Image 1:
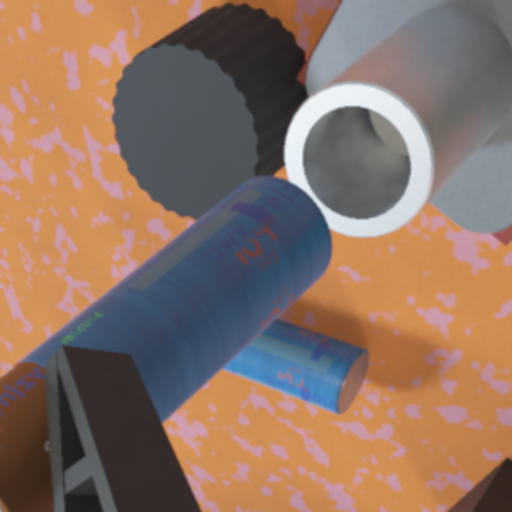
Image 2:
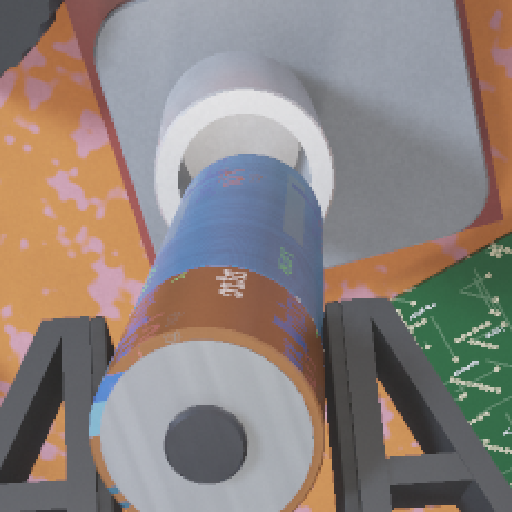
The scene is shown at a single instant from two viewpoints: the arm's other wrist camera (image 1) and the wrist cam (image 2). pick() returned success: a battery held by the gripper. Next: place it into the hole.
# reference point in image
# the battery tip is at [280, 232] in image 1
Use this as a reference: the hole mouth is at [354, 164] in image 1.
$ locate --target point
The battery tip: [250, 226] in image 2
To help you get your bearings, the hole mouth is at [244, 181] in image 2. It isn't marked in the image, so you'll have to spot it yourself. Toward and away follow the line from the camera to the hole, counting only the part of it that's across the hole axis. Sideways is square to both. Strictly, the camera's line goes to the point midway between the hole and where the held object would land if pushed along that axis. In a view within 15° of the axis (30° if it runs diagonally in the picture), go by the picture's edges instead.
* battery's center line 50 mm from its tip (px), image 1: [52, 427]
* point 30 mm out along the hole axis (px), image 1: [258, 253]
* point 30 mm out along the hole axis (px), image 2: [251, 242]
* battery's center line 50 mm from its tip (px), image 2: [220, 370]
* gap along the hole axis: 24 mm
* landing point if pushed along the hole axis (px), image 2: [244, 180]
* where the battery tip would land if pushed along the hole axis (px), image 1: [354, 164]
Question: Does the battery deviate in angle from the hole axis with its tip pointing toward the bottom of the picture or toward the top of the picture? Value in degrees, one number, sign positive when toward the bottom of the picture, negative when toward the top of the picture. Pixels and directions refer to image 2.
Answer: 1.4
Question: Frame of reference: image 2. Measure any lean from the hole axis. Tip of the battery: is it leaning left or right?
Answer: Right.
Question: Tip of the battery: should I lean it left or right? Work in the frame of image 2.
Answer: Left.
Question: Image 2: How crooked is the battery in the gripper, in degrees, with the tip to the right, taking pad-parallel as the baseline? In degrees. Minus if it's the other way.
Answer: 5.7
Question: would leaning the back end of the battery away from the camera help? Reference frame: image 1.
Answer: no
